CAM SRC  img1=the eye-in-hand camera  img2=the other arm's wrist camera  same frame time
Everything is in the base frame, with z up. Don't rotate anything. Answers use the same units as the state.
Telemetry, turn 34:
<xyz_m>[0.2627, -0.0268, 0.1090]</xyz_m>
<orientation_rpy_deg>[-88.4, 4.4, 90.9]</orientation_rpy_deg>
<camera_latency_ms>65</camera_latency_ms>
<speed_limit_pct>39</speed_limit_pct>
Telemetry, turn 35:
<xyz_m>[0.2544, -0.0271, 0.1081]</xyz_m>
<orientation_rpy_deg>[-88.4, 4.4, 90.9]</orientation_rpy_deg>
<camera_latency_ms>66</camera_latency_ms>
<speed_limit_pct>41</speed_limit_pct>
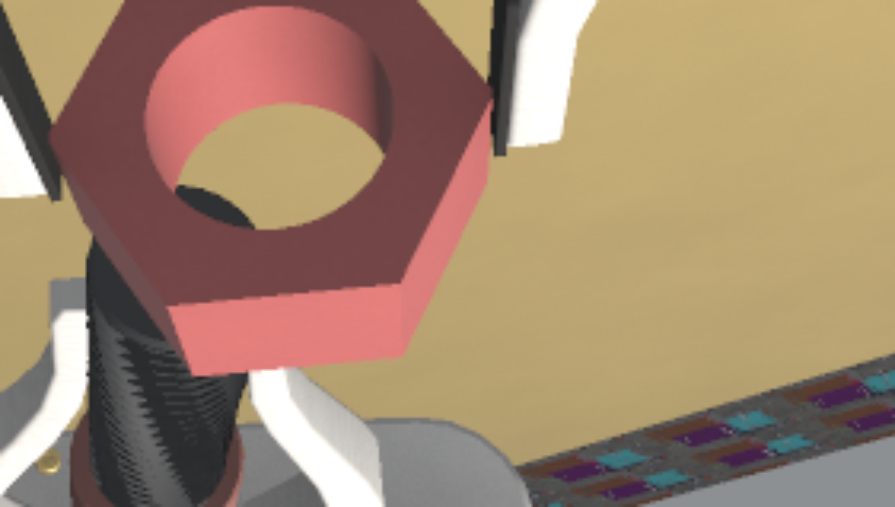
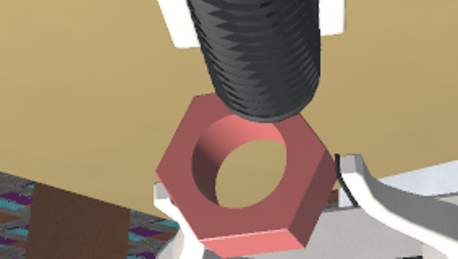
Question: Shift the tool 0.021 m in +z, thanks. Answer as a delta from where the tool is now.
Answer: [0.0000, 0.0000, 0.0210]
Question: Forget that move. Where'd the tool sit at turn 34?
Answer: [0.2627, -0.0268, 0.1090]
